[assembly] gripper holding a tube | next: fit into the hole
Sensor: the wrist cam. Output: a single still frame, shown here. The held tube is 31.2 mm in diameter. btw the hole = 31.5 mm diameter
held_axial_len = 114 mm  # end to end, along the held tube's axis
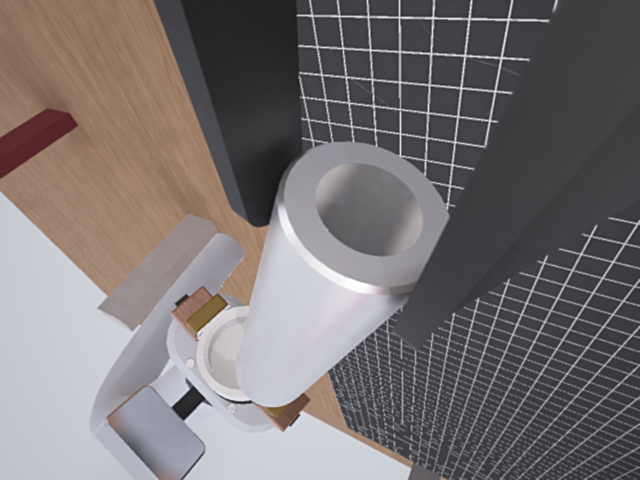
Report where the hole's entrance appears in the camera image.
[243, 348]
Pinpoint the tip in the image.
[273, 366]
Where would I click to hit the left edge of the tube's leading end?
[235, 364]
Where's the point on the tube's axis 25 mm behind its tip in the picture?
[283, 349]
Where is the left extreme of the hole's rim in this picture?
[207, 347]
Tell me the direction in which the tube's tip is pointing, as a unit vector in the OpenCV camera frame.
[-0.24, 0.51, 0.83]
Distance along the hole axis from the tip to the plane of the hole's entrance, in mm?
12.4 mm
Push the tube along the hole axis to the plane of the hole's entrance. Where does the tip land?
[274, 372]
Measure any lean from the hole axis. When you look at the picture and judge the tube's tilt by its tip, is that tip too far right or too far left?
The tip is too far left.
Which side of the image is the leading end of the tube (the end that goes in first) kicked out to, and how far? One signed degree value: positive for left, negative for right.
9°
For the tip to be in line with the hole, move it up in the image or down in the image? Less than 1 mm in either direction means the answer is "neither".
Up
